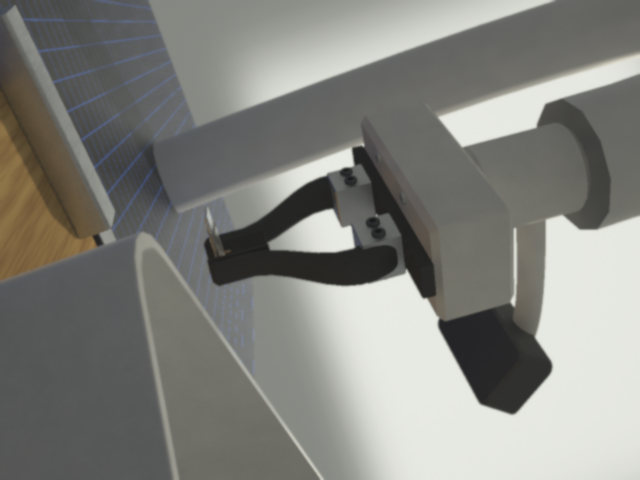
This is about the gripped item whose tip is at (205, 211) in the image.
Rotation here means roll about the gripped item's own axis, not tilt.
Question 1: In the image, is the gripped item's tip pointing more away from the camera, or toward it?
Toward
